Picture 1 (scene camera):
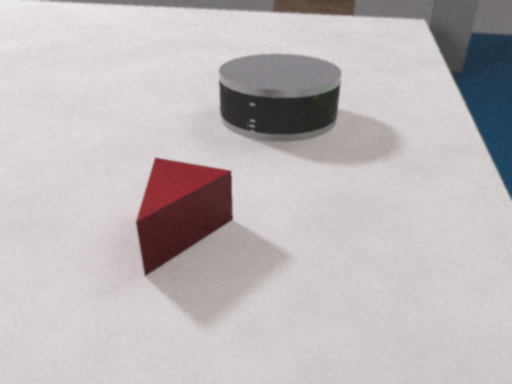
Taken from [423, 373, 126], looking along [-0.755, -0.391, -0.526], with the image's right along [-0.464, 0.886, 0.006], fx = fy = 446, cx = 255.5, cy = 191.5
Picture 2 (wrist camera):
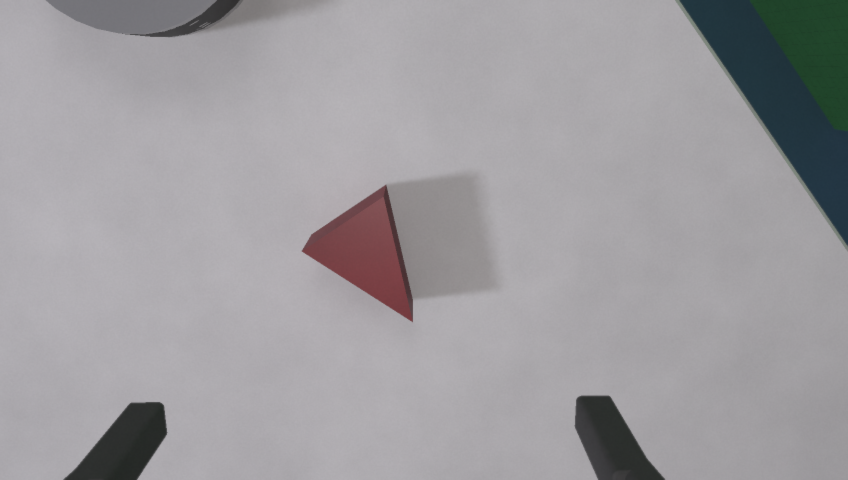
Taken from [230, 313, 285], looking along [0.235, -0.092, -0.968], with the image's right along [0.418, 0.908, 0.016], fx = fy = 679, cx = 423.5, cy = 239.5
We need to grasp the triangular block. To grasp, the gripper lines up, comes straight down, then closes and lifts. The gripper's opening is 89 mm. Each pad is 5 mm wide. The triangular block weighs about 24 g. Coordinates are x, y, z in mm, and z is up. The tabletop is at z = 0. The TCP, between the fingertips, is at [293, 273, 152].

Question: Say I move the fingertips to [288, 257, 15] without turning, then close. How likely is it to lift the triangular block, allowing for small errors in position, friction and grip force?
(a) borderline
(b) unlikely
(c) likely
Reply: c

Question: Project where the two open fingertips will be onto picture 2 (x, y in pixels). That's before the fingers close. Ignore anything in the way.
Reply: [240, 255] and [456, 252]
